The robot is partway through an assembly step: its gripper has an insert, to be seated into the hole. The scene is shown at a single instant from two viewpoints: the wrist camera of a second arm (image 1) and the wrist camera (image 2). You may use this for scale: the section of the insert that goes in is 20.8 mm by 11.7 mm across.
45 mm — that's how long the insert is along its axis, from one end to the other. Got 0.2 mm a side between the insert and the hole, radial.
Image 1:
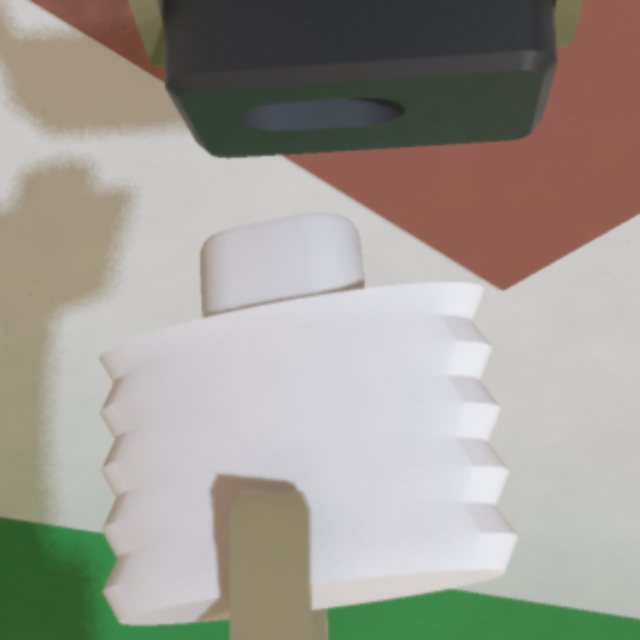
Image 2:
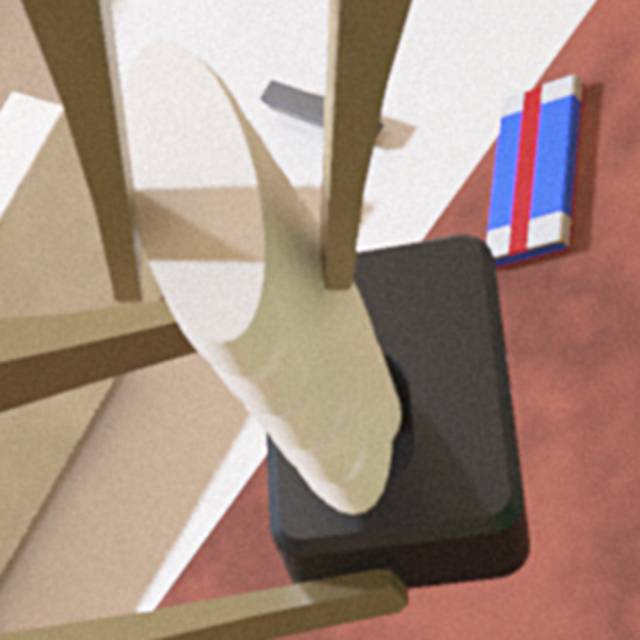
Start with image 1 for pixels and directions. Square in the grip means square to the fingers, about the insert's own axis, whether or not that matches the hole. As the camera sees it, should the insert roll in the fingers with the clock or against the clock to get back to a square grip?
with the clock
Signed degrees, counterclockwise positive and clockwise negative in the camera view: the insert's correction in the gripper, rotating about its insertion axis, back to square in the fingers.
-11°
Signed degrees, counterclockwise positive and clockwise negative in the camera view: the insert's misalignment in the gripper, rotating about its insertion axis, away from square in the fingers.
11°
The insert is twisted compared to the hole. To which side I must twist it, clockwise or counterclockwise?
Clockwise
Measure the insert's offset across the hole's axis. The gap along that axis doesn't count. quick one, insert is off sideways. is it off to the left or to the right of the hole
to the left
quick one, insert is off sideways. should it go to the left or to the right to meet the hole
to the right
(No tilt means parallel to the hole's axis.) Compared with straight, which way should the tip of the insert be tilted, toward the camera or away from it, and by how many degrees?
Toward the camera, 13°
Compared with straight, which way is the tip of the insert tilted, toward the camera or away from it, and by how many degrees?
Away from the camera, 13°
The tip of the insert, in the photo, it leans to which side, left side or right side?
left
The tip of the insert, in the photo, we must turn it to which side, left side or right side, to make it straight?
right
